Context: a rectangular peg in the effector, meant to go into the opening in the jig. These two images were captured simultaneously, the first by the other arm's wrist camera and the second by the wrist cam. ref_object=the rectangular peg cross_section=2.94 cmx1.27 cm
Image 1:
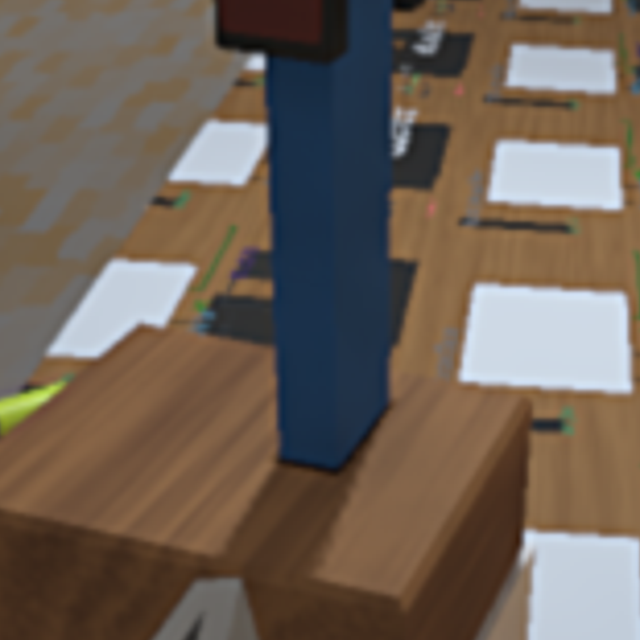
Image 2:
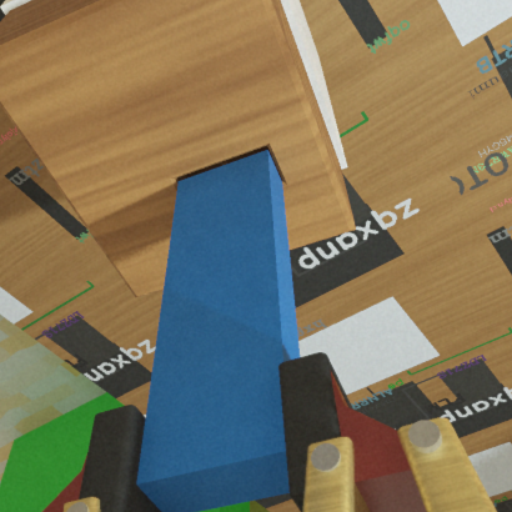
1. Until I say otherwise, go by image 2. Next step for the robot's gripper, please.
It's lined up and straight, so slide it straight in.
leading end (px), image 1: [336, 428]
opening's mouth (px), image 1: [334, 429]
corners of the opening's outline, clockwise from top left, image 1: [332, 390], [392, 402], [337, 472], [273, 459]
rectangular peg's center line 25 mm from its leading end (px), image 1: [334, 321]
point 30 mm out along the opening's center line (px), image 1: [333, 300]
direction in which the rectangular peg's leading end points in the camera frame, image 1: [-0.05, 0.87, 0.49]
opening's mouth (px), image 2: [228, 181]
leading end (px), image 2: [230, 182]
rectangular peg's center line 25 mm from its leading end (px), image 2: [229, 231]
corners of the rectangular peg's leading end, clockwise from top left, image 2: [178, 181], [267, 149], [282, 183], [195, 212]
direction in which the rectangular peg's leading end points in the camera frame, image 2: [0.02, -0.62, 0.79]
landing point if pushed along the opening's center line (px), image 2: [230, 181]
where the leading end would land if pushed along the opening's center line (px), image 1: [336, 429]
